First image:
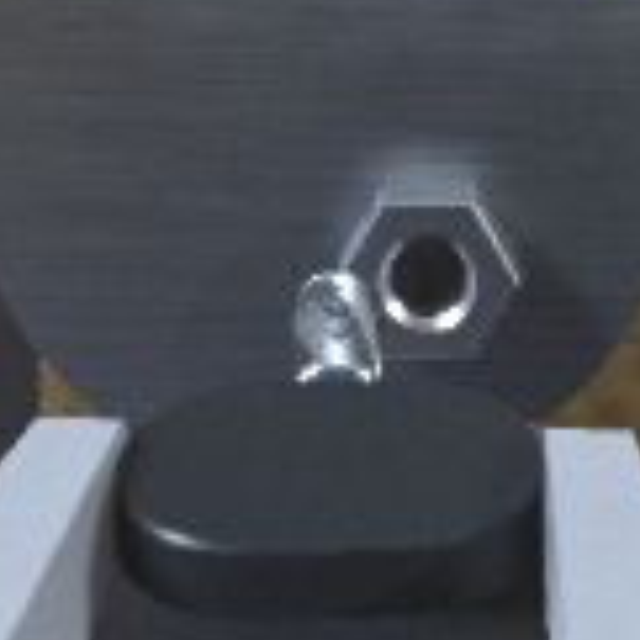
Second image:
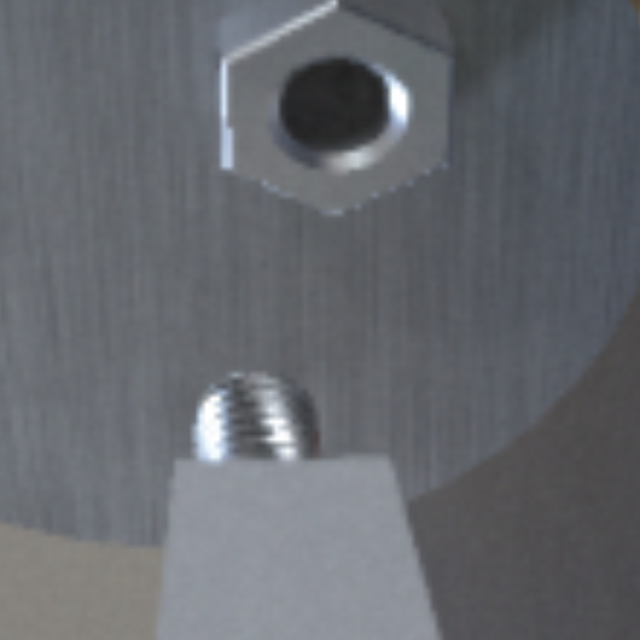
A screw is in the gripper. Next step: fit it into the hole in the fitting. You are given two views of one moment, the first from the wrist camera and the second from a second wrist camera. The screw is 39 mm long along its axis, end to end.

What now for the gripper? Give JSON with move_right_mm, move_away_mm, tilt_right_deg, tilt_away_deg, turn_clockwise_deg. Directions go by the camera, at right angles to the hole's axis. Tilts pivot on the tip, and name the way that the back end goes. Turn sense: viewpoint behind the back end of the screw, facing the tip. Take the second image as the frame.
{"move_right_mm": 7.9, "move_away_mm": -7.1, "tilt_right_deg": 0, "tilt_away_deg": 5, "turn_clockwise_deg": 0}
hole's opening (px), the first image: (427, 282)
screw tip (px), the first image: (336, 311)
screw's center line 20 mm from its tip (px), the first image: (333, 430)
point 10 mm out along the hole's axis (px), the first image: (424, 326)
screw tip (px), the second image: (255, 417)
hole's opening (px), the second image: (337, 114)
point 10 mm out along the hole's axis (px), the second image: (350, 197)
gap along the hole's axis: 22.8 mm
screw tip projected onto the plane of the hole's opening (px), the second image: (241, 199)
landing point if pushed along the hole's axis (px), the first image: (357, 212)
